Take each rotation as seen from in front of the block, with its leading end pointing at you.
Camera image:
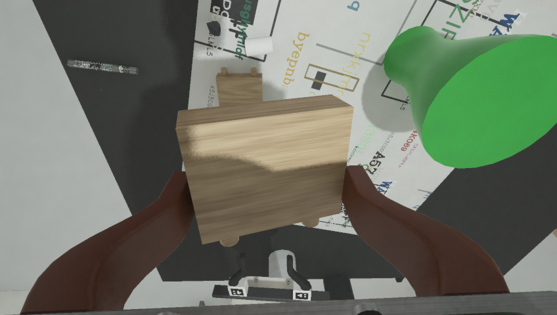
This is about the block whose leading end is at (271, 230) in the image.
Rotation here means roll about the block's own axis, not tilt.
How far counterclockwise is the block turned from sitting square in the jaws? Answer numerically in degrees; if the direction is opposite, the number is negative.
-14

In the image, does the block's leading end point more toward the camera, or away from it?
away

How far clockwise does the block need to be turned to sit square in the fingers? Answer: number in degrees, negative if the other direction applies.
-14
